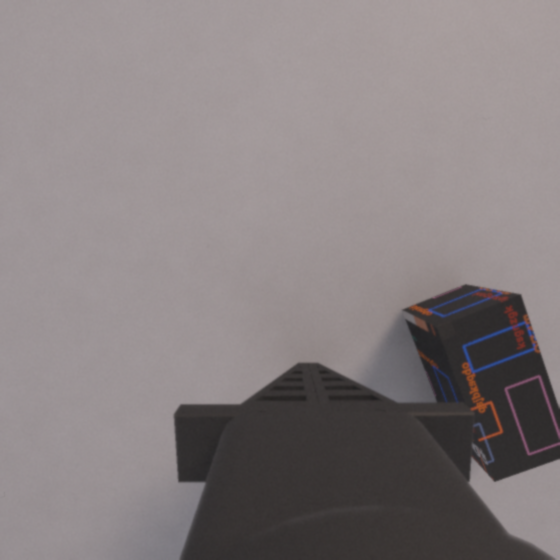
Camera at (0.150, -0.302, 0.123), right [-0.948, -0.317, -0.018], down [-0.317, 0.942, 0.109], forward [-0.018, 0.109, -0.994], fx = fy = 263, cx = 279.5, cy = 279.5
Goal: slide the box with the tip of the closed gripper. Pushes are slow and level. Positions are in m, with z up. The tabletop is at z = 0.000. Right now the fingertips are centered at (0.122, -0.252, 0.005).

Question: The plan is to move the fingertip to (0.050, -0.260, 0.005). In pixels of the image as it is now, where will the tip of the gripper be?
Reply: (458, 405)

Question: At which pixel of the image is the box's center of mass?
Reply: (478, 373)

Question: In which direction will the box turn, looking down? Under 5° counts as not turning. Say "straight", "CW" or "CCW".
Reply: CCW

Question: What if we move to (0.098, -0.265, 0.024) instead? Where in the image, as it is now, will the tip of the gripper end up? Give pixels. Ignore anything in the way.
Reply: (381, 383)
